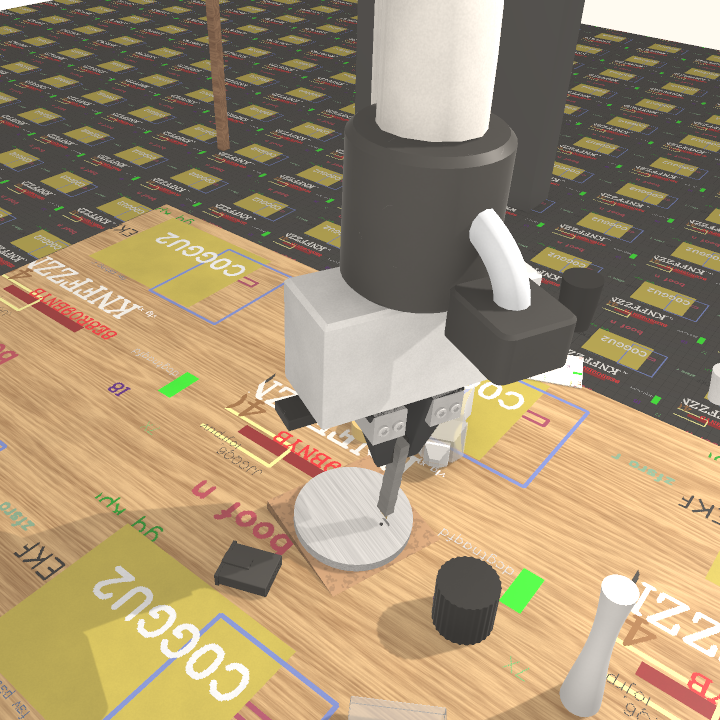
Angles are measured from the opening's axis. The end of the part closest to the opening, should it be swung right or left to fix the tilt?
It should be swung right.
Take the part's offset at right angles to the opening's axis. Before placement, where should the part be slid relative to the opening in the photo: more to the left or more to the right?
It should be slid more to the right.
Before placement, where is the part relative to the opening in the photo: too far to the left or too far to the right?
It's too far to the left.
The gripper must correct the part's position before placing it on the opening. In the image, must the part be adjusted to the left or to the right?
To the right
